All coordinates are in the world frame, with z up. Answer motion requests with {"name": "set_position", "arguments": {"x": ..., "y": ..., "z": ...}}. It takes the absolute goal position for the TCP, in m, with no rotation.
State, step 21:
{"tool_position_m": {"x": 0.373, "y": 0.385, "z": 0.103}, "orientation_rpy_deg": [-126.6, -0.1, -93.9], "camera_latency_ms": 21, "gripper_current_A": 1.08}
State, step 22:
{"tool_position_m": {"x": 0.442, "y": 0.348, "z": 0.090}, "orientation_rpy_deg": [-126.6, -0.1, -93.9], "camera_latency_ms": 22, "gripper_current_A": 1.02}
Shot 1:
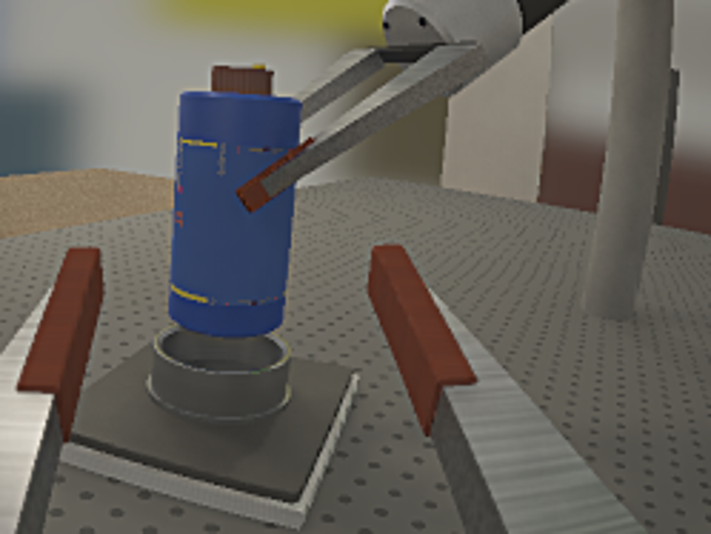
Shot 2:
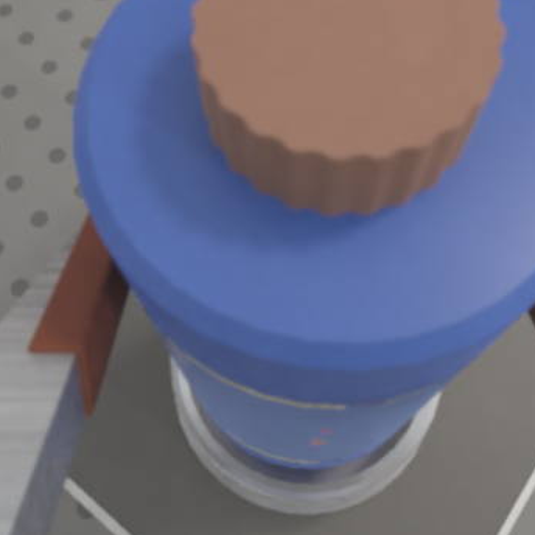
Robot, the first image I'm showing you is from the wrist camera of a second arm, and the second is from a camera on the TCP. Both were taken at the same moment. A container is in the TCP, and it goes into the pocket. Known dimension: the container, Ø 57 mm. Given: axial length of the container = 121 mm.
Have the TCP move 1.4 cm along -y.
{"name": "set_position", "arguments": {"x": 0.442, "y": 0.334, "z": 0.090}}
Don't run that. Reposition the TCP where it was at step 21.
{"name": "set_position", "arguments": {"x": 0.373, "y": 0.385, "z": 0.103}}
